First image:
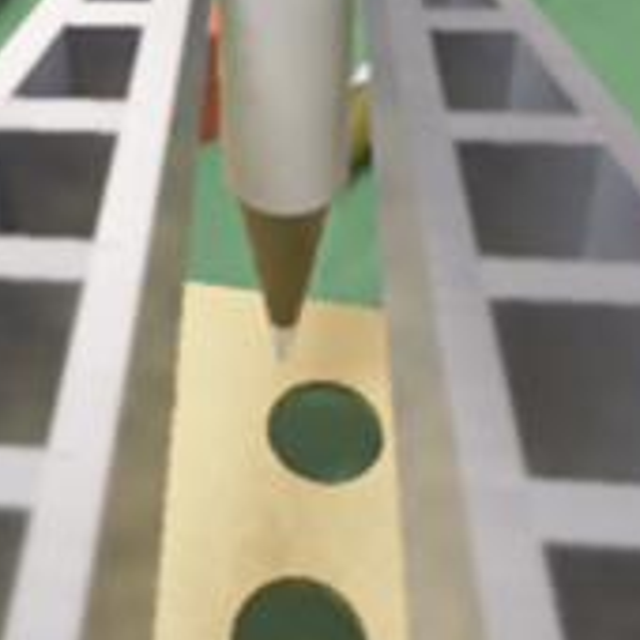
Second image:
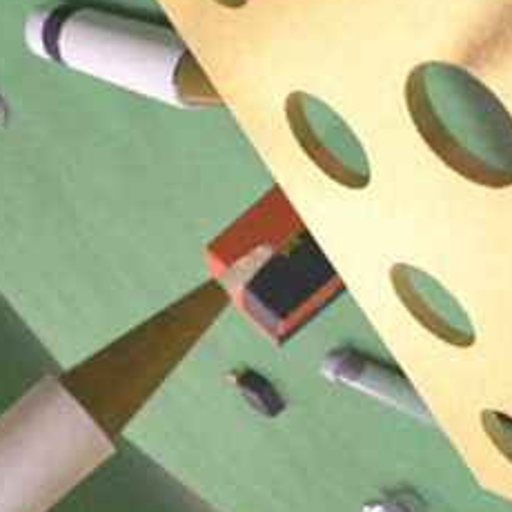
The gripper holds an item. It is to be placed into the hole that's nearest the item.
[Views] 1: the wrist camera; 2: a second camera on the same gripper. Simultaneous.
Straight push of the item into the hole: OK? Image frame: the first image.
Not yet. Move the item 6.0 mm to the right. Then guide it straight in.

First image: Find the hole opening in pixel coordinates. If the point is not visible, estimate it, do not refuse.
[325, 430]

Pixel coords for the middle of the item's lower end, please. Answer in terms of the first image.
[282, 358]

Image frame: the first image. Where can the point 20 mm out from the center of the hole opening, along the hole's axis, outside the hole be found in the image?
[328, 334]

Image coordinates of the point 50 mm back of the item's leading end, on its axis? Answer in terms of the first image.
[285, 67]

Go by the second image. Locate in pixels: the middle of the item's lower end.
[269, 247]

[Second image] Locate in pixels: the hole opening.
[326, 141]

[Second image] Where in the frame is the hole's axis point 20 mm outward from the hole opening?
[211, 244]

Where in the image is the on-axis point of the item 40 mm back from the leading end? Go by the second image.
[53, 436]

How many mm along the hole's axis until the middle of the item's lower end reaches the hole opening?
14.0 mm

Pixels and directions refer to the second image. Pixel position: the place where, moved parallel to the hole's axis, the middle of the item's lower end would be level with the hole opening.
[349, 177]

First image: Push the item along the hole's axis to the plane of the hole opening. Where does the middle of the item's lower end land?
[282, 423]

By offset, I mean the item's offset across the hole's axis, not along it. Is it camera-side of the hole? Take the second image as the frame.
No.
